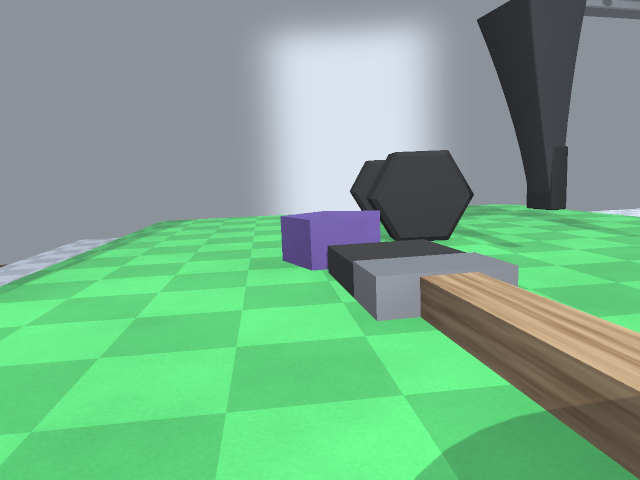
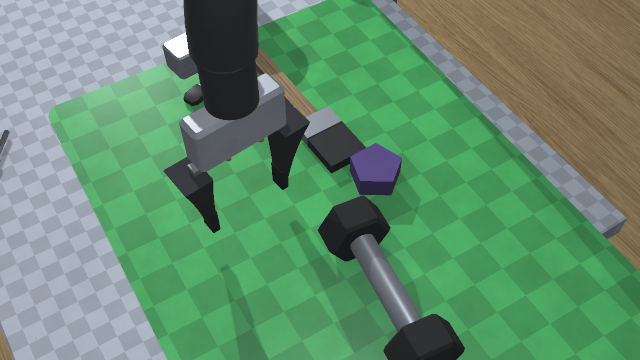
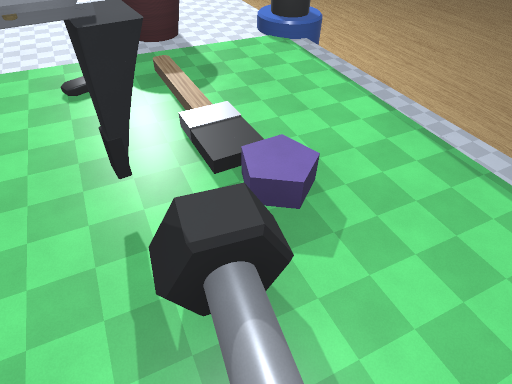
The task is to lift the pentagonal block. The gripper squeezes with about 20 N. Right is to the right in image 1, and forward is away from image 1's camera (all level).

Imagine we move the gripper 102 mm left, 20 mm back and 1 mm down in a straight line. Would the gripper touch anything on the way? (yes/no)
no
